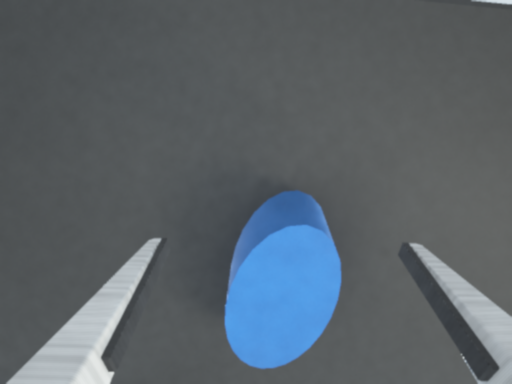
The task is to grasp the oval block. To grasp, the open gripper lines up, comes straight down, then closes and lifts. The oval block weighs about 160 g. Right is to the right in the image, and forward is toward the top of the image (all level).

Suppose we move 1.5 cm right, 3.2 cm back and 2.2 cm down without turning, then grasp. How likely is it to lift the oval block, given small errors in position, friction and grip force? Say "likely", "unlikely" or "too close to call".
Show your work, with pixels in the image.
Open fingertips: [219, 262] and [391, 265]
Their height above the table: 2.4 cm
Way in: clear.
The fingers overlap it by 0.7 cm from their tips.
Width at the pads: 5.2 cm
Once gripped, the pads press on it about 15° from head-on.
Weight: about 160 g
Center of mass: [277, 289], 3.2 cm horizontally from the middle of where it's gripped
The pads can hold that.
Answer: likely

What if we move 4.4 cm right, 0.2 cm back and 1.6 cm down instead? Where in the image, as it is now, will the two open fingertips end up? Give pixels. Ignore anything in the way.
[279, 222] and [482, 226]

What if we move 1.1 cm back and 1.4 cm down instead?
[182, 241] and [378, 244]
